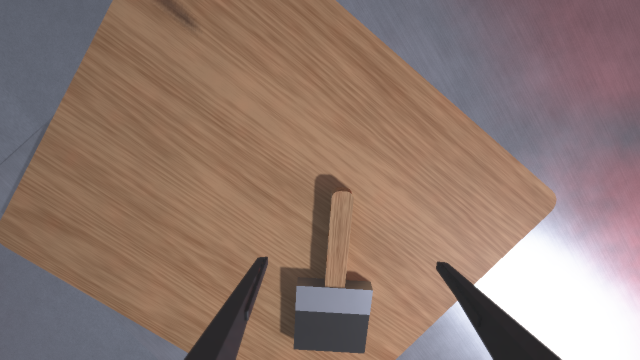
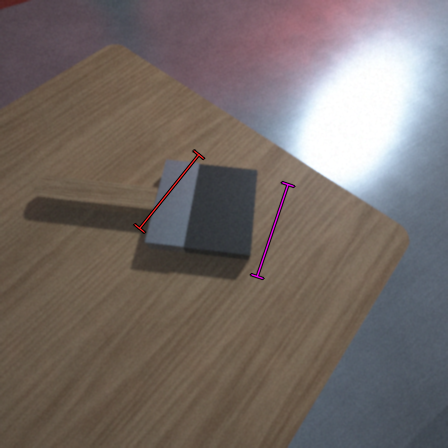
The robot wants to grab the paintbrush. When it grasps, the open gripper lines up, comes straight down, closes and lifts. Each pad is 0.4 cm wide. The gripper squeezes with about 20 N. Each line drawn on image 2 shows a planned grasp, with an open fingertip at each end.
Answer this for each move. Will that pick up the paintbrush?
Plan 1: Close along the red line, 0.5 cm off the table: Yes.
